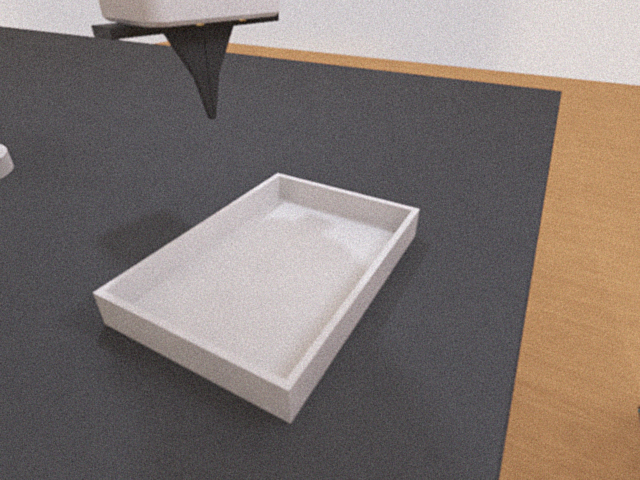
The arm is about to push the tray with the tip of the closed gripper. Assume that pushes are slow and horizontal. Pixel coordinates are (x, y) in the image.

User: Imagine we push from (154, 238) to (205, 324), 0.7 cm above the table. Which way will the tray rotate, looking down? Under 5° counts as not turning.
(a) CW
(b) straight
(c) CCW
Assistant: c
